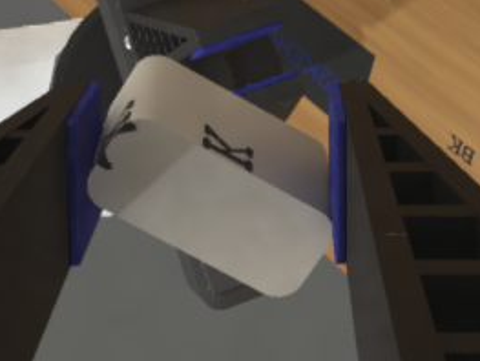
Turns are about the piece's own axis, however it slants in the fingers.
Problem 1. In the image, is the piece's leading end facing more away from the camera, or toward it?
Away
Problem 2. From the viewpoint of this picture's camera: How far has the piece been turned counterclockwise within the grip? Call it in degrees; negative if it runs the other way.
-32
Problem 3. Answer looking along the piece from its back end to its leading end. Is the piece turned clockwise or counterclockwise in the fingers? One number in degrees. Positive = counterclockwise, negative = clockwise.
-32
